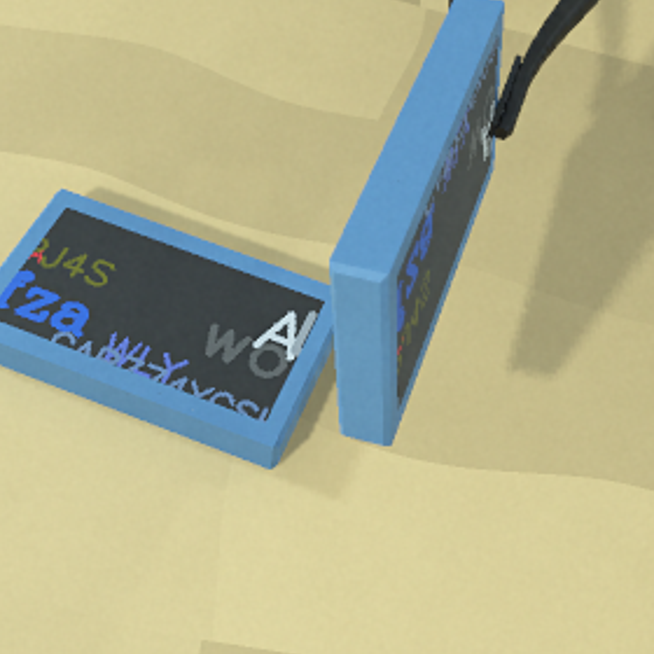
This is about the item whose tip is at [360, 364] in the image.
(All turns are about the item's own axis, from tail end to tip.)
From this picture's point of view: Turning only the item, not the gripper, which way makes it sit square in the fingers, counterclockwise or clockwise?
clockwise
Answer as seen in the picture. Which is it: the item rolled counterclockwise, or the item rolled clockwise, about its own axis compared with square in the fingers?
counterclockwise
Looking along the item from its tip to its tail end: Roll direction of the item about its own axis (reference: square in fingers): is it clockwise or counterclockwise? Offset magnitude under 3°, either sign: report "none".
counterclockwise
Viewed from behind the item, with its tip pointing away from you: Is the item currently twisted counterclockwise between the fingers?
no
